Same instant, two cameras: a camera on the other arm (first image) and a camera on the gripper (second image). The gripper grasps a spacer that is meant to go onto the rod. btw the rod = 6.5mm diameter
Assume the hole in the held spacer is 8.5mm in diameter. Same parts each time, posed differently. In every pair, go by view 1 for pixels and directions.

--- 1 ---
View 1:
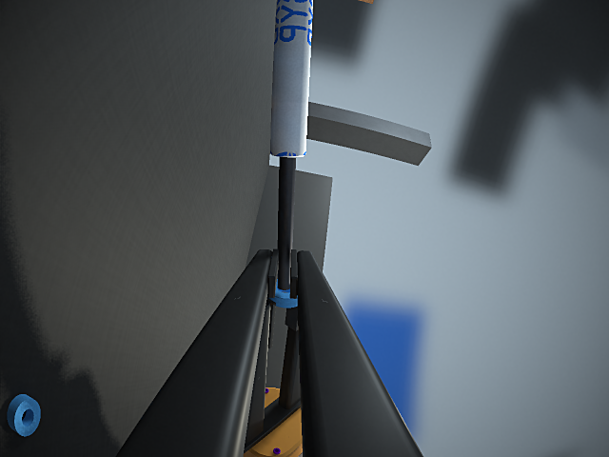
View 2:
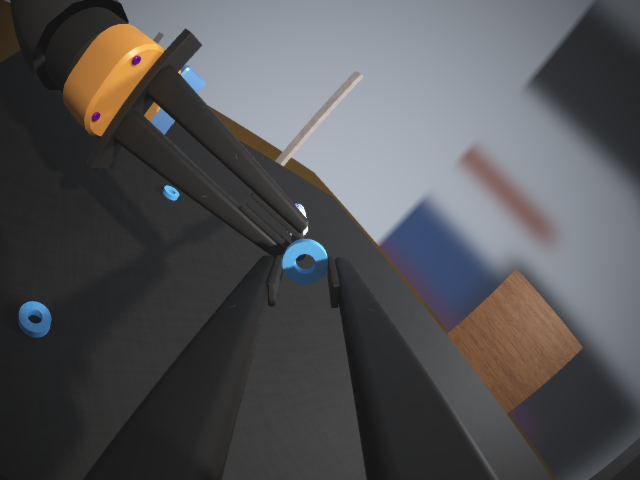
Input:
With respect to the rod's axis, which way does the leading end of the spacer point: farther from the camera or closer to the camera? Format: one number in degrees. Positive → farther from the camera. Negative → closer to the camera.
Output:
1
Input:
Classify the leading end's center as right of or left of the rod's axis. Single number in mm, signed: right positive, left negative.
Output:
1
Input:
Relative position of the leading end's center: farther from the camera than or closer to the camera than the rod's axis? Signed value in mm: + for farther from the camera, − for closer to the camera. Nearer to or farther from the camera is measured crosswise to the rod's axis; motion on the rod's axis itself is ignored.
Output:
3
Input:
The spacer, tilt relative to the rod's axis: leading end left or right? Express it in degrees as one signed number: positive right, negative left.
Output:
4
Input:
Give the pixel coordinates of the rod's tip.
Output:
(284,286)

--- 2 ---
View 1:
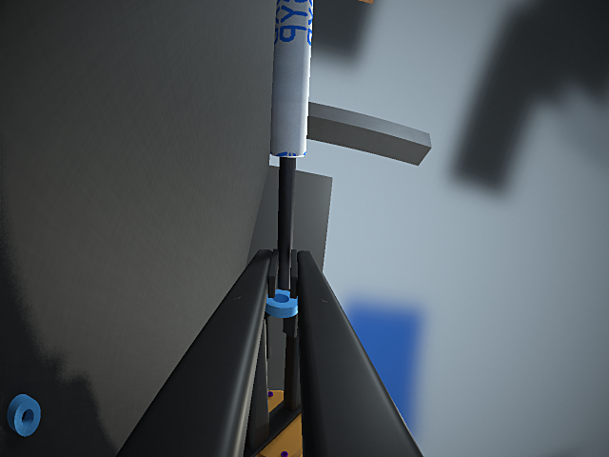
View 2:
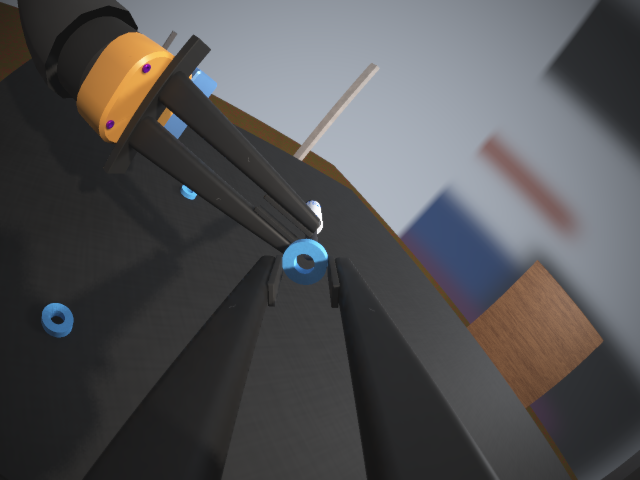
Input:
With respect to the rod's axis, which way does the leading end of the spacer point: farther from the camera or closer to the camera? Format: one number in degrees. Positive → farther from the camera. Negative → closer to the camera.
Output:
6
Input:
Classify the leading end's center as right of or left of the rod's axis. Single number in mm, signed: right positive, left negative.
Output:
-2
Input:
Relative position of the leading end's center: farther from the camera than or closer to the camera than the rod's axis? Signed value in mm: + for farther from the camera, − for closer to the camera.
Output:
-1
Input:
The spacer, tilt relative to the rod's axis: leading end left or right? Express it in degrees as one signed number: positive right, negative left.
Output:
6
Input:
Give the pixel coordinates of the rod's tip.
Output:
(284,286)

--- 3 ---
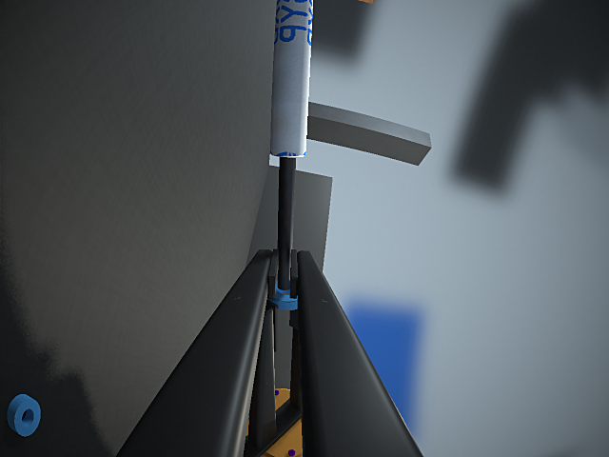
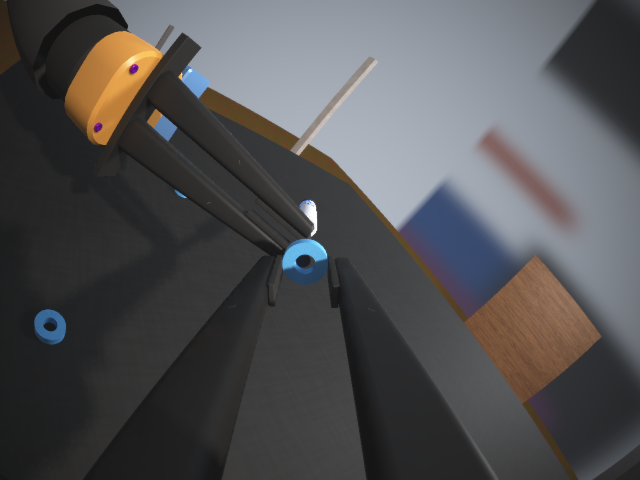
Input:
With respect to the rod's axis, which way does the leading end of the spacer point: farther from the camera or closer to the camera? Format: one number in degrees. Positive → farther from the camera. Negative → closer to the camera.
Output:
-2
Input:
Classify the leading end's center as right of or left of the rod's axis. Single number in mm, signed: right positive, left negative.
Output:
1
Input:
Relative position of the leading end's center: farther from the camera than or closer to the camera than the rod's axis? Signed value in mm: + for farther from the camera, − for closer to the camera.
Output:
0
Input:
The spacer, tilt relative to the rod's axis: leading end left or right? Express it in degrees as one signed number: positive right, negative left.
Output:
1
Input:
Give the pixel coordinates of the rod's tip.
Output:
(284,286)

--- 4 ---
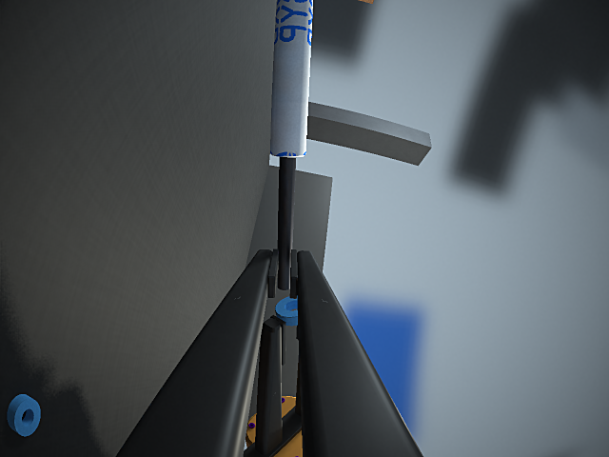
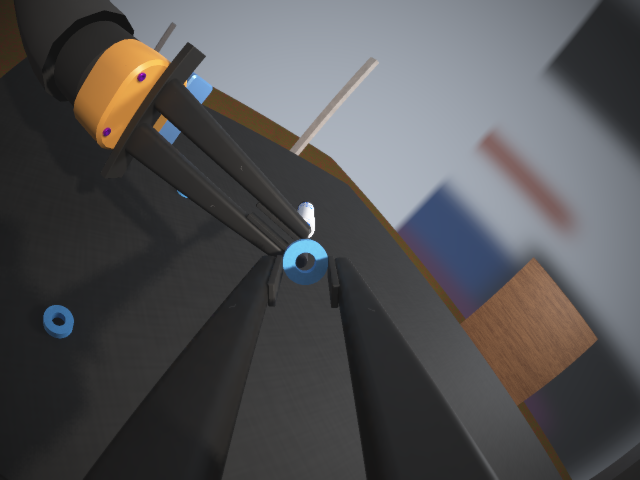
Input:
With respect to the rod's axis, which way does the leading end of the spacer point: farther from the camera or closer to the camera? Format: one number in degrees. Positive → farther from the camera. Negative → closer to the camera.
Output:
2
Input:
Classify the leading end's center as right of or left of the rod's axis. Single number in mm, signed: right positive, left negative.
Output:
5
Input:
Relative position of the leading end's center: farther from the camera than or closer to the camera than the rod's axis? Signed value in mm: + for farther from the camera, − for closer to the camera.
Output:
-1
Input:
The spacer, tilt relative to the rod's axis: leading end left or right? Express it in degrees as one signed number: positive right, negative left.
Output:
-11
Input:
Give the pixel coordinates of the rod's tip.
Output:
(284,286)
